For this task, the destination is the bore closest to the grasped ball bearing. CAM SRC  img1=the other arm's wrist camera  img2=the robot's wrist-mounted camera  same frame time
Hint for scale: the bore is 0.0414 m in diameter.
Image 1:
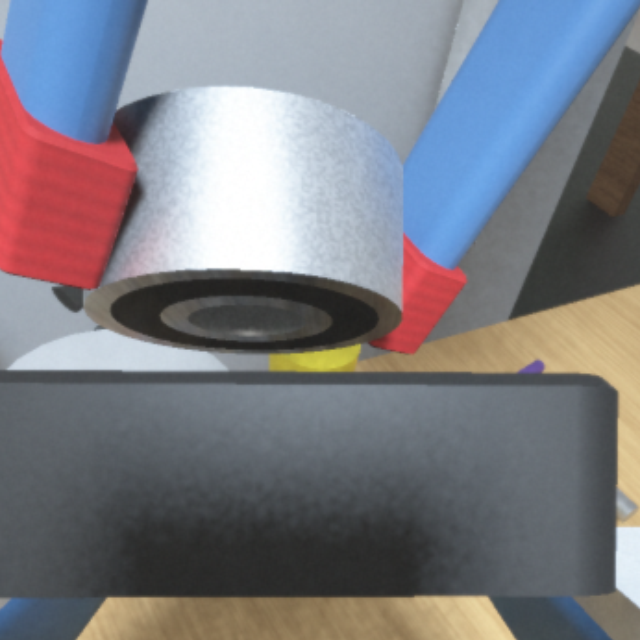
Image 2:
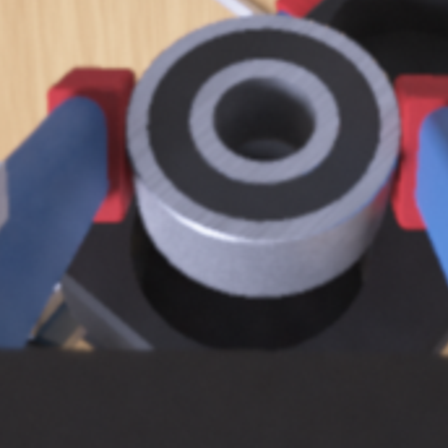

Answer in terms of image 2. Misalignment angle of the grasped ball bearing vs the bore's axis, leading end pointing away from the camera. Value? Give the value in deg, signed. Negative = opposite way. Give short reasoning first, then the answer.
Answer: If it were straight, the grasped ball bearing would be seen about 30° from end-on
It's seen about 30° from end-on
Its rear end leans 30 - 30 = 0°
=> 0
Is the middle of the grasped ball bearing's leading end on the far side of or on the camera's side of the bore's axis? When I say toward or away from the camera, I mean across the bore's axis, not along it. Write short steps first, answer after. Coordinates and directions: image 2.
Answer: Image 2: leading end at (264, 180), bore at (252, 236)
Image 1: leading end at (247, 321), bore at (254, 408)
Let g be the gap along the axis, d the offset away from image 2's camera, and s the offset to the right in image 2
s ≈ 1.9 mm
In image 2 it looks 9.1 mm out along the axis: 0.45 g + 0.89 d - 0.01 s = 9.1
In image 1 it looks 11.2 mm out along the axis: 0.99 g - 0.1 d - 0.07 s = 11.2
Solving: g = 11.9 mm, d = 4.2 mm
=> Far side
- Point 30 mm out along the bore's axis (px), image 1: (254, 164)
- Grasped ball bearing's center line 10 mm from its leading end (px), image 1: (247, 244)
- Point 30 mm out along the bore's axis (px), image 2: (251, 141)
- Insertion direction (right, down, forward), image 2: [-0.05, 0.56, 0.83]
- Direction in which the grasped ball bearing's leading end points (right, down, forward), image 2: [-0.05, 0.56, 0.83]
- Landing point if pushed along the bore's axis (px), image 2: (263, 214)
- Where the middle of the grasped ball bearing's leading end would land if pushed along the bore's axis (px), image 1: (247, 412)
